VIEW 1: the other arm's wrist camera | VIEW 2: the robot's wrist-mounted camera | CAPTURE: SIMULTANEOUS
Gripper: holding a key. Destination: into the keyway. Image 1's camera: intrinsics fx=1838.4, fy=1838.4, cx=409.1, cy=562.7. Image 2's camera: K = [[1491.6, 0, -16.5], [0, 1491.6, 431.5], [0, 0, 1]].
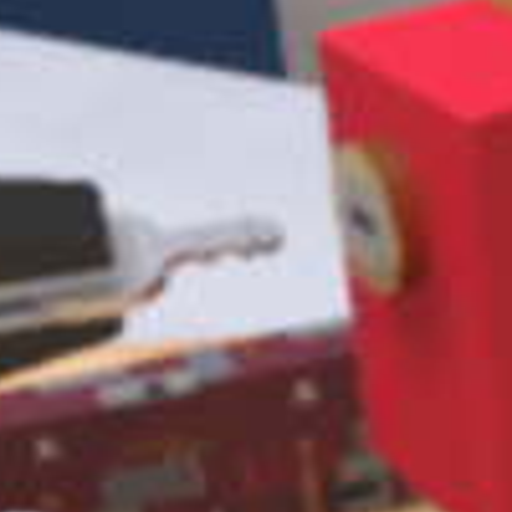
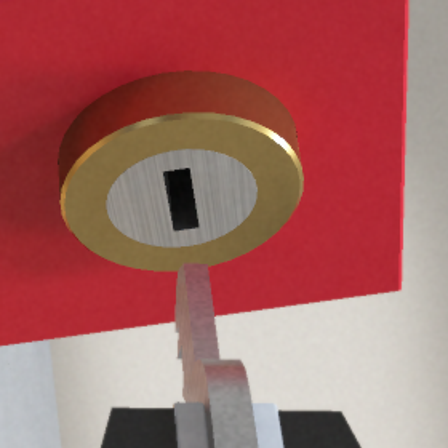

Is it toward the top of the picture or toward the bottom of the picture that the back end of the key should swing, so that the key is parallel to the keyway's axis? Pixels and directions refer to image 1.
down
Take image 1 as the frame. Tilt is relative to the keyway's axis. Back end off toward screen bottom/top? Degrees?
Toward screen top, 7°
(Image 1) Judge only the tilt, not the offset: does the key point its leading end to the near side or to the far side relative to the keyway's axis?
near side
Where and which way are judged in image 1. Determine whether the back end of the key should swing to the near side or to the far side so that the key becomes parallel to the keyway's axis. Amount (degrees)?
13° to the near side
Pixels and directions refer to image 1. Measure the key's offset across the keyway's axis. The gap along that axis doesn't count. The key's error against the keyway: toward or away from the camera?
Away
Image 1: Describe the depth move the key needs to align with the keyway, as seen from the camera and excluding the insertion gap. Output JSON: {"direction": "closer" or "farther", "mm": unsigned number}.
{"direction": "closer", "mm": 3}
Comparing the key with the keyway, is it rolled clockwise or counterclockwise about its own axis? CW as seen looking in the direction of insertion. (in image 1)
clockwise
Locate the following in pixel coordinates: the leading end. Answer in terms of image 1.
(282,235)
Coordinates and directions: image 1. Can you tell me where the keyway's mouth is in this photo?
(362,221)
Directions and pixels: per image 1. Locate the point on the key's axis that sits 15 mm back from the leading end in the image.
(186,250)
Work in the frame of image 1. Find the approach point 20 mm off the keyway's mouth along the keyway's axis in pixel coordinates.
(243,254)
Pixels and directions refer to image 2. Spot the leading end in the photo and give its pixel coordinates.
(188,281)
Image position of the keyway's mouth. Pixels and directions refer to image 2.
(181,200)
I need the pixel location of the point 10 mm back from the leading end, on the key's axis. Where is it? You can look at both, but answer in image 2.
(196,352)
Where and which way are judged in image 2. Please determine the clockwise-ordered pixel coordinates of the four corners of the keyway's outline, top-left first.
(162,171), (189,167), (199,227), (173,231)
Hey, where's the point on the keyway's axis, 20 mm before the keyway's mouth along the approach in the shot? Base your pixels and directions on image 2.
(199,367)
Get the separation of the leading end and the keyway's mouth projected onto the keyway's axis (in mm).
12
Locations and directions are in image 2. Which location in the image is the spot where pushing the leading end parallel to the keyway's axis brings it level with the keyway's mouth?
(177,180)
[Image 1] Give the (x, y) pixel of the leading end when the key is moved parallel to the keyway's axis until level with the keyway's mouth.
(354,215)
